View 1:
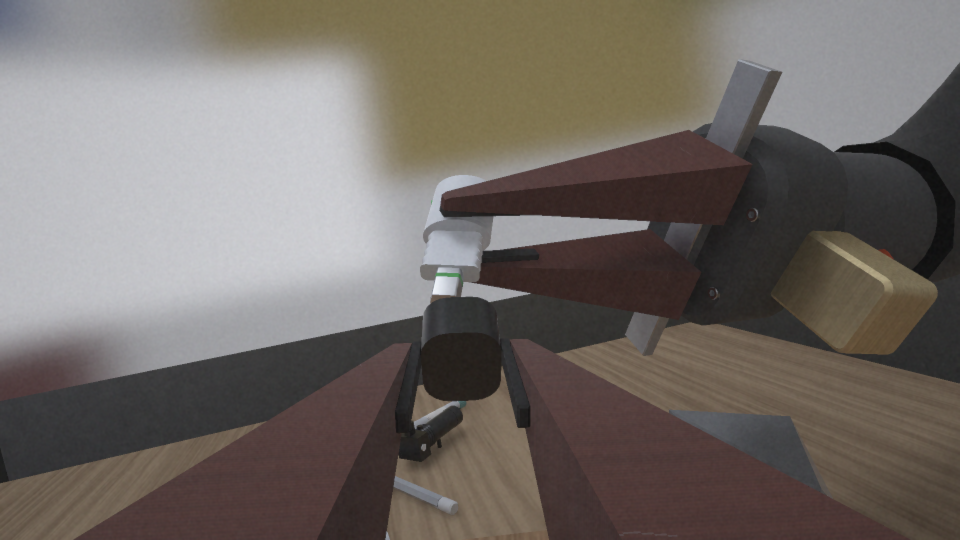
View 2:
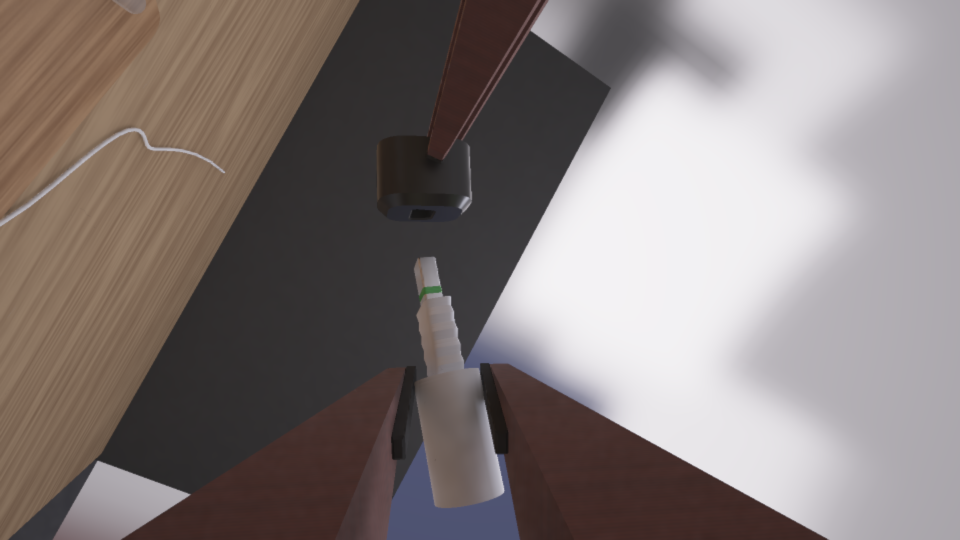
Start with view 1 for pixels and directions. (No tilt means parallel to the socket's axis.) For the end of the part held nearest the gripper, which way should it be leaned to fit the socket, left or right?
left
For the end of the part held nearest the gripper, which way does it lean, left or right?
right
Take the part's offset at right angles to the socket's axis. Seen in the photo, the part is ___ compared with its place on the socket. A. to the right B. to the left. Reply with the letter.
B
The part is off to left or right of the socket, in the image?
Left
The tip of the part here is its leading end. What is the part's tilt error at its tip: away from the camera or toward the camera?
The tip is off by 8° away from the camera.
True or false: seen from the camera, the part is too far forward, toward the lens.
True
